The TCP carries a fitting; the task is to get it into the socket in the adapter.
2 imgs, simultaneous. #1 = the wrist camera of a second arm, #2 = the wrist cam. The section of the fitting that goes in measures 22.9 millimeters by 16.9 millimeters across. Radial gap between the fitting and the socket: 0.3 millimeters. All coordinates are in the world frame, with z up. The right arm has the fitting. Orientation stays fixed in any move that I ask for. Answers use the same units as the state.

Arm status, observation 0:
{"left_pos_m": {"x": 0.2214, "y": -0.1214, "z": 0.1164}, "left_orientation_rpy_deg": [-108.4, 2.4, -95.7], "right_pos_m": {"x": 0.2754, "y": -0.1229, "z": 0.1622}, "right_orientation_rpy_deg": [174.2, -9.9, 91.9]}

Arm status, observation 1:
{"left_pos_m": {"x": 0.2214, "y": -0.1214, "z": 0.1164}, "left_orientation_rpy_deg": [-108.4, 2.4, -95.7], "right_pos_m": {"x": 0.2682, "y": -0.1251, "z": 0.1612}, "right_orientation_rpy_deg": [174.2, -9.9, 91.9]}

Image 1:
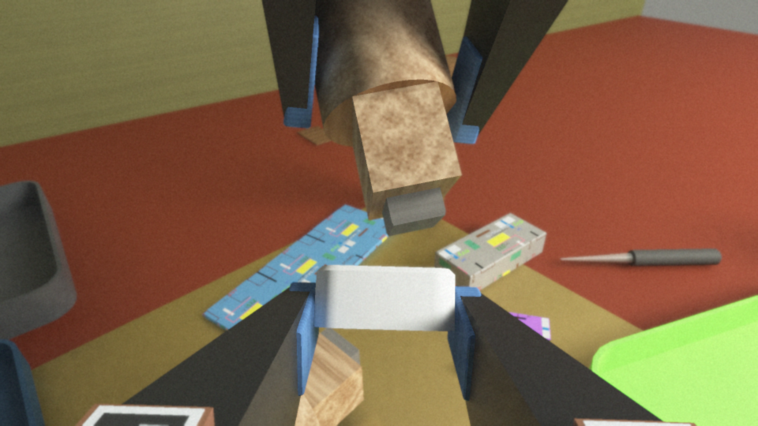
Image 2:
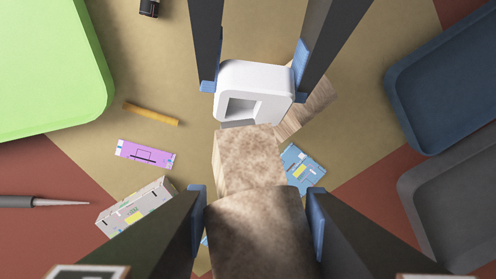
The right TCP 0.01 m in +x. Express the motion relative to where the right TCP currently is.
{"x": 0.0100, "y": 0.0000, "z": 0.0000}
